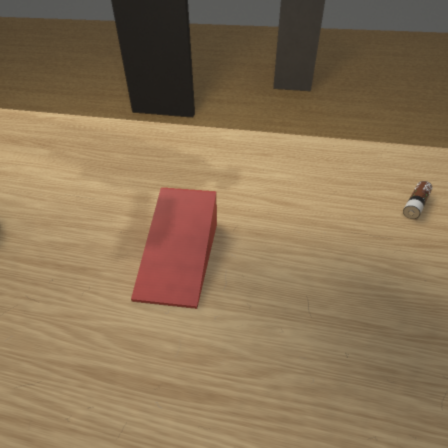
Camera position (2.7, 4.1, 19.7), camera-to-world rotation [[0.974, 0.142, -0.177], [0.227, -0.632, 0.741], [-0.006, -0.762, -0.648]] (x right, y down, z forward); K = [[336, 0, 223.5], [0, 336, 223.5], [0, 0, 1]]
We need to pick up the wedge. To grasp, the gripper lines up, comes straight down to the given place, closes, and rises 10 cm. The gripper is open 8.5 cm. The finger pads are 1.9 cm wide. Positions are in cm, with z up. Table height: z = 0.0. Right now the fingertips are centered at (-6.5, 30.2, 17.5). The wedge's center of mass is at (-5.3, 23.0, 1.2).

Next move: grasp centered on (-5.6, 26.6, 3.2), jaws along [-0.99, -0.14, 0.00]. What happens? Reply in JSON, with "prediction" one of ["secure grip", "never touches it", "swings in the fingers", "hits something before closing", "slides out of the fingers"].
{"prediction": "secure grip"}
